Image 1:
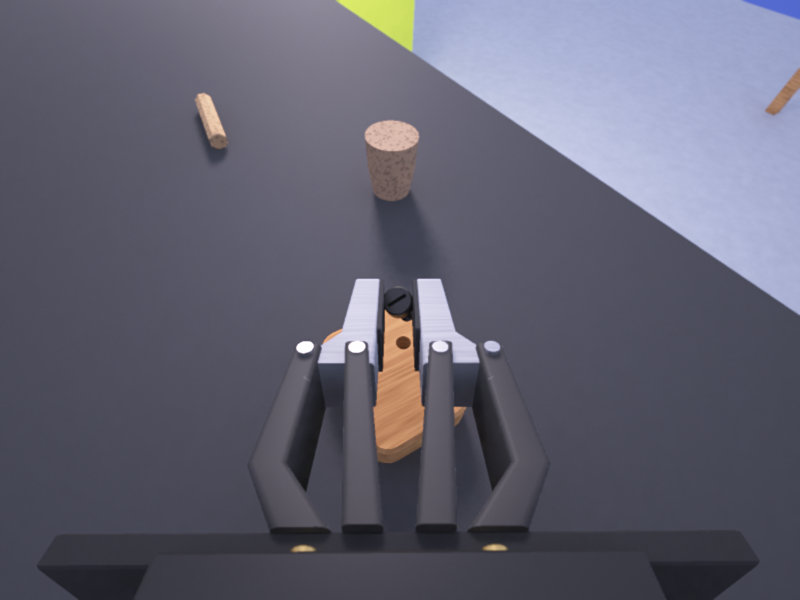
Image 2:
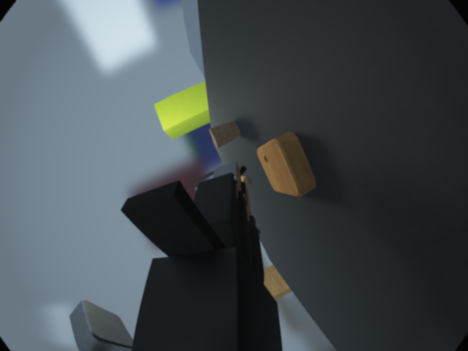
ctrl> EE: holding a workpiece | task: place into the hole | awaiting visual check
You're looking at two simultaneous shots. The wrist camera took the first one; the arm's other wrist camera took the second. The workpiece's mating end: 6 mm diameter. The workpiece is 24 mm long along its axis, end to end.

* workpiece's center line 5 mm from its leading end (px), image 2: (240, 171)
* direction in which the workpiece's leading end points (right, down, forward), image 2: [0.66, -0.71, 0.25]
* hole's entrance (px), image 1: (403, 342)
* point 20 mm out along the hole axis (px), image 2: (246, 168)

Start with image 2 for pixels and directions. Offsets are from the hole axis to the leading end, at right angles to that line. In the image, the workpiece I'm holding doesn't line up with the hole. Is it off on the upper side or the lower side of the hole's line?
upper
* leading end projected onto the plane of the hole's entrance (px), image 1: (405, 340)

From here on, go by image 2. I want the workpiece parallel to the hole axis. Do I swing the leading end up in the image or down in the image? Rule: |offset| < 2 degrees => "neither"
down

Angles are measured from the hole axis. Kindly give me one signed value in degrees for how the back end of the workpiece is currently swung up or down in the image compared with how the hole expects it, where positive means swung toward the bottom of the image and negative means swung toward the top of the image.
+20.4°
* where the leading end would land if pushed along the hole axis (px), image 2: (265, 157)

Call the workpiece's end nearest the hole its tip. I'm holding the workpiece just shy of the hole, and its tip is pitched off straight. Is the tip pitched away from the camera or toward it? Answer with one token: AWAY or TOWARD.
AWAY

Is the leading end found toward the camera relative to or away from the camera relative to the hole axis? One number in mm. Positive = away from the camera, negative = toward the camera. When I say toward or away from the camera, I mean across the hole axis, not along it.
0.7
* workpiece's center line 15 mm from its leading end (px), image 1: (401, 306)
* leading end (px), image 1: (407, 315)
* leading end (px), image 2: (244, 167)
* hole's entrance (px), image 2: (265, 159)

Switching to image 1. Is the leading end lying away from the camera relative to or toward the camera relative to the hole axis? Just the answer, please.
away

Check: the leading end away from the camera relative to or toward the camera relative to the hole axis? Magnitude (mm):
1.4 mm away
